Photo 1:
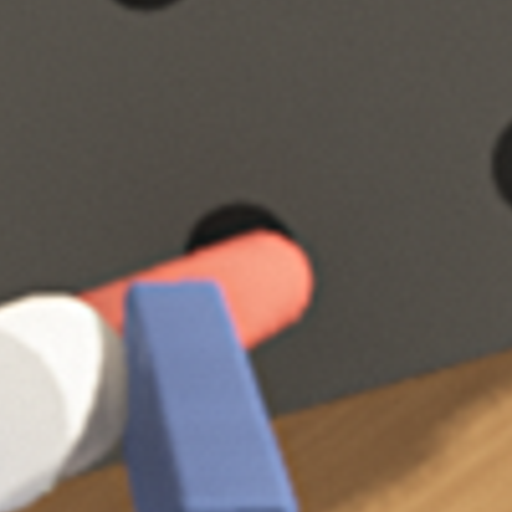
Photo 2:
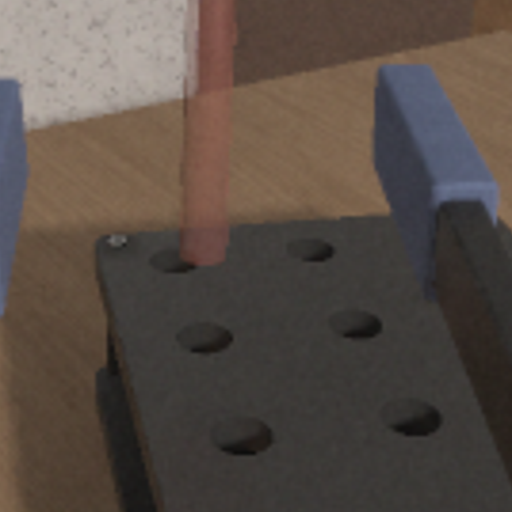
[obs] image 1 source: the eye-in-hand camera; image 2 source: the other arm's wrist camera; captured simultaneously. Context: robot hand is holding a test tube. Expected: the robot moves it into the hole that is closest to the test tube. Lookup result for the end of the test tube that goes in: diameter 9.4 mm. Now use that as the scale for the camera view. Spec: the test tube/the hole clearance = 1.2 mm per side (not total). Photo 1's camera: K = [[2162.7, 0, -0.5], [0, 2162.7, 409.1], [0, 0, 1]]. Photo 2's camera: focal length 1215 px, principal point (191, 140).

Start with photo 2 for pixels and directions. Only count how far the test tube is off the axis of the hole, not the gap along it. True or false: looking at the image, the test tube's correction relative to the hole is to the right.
True

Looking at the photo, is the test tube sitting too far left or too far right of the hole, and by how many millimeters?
Too far left, 0.9 mm

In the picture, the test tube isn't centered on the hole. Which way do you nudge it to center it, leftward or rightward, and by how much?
Rightward, 0.9 mm

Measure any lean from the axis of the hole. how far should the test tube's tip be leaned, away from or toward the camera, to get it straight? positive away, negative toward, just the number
+10°

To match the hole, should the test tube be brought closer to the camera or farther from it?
Farther

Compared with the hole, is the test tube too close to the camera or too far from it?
Too close
